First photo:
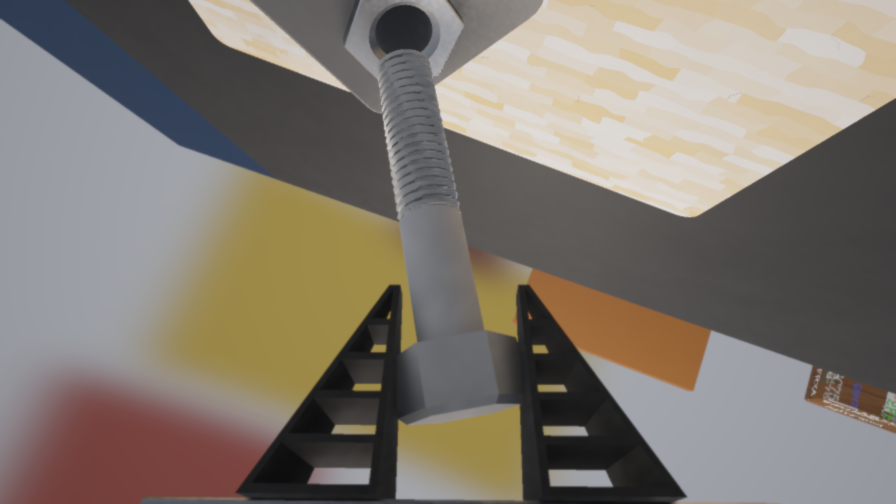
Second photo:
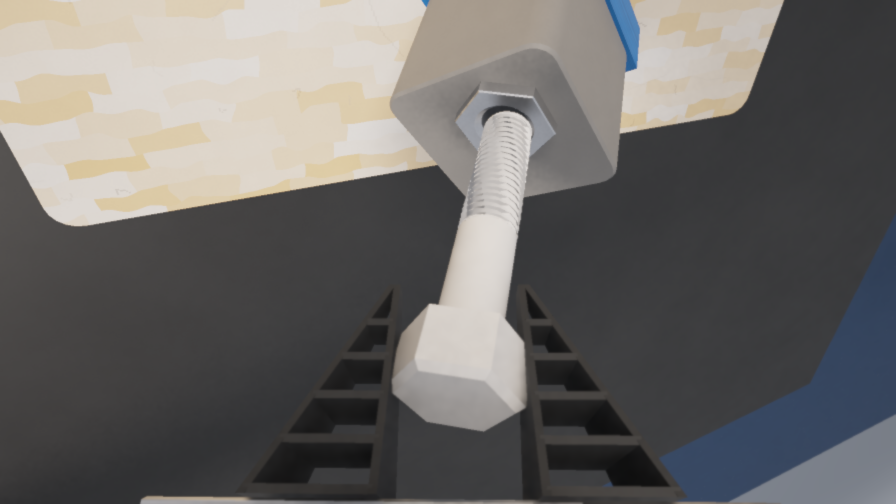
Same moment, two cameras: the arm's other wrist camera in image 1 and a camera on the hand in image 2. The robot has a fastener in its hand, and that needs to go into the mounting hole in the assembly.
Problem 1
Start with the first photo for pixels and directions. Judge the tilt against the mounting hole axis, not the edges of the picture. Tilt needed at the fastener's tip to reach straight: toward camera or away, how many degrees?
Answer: Away, 12.1°
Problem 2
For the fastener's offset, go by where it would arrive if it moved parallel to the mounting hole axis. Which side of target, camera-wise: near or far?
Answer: Far.
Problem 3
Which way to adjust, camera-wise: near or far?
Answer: Near.
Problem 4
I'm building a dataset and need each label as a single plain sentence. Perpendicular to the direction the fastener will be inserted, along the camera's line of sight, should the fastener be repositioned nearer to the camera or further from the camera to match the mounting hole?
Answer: It should be repositioned nearer to the camera.
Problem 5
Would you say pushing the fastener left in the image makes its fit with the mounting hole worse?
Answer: Yes
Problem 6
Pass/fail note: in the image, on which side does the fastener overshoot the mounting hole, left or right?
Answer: Left
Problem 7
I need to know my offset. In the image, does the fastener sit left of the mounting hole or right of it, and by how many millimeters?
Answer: Left of it, 2.8 mm
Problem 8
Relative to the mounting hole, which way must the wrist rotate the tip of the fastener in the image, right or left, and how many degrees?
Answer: Left, 3.7 degrees
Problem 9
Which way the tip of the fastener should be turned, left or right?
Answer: It should be turned to the left.
